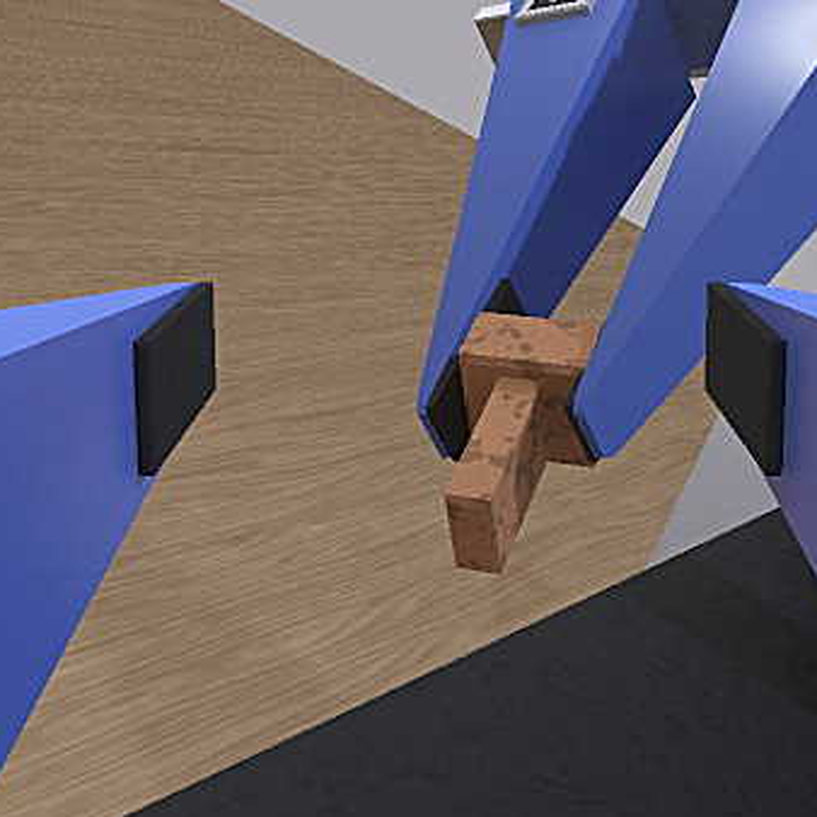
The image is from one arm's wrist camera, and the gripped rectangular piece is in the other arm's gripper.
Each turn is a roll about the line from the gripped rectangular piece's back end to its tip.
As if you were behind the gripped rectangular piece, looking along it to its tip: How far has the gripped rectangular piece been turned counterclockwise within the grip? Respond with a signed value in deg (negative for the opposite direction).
15
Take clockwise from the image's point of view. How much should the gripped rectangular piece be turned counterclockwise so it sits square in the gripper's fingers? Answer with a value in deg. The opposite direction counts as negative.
15
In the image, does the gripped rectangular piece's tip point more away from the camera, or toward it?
Toward
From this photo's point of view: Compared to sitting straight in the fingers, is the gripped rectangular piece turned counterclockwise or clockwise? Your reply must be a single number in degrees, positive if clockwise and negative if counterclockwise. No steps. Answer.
15
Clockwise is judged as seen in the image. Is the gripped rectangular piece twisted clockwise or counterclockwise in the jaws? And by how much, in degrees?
Clockwise, 15°
